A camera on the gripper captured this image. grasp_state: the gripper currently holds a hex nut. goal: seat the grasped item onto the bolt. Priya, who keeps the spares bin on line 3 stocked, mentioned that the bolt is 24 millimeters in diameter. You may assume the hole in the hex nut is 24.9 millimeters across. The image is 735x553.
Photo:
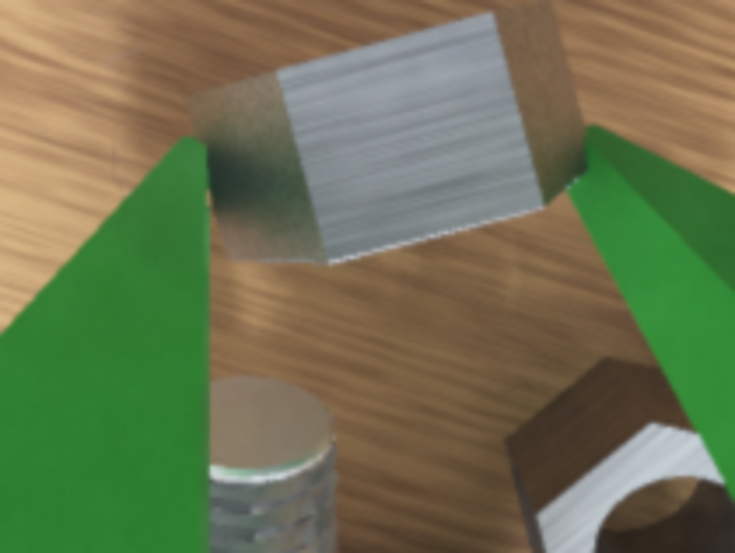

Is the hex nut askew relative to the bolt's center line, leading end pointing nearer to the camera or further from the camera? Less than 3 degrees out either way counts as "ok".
Nearer

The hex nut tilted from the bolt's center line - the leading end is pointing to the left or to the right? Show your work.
Leading end at [409, 214]
20 mm back along its center line: [365, 50]
If it were straight, that would be at [412, 49]
The difference has a component of 44.7 px to the left
At about 8.8 px/mm, that's 44.7 / 8.8 = 5.1 mm
Its tail end leans asin(5.1 / 20) = 15° that way, so its leading end points to the right
Answer: Right

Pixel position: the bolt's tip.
[244, 419]

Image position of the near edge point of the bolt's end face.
[238, 469]

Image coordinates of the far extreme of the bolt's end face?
[250, 376]

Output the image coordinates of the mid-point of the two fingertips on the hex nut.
[385, 158]

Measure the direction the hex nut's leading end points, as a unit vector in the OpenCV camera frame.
[0.26, 0.97, 0.01]

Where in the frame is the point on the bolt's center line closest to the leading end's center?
[239, 209]

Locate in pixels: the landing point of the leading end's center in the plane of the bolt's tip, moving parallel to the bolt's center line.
[405, 430]
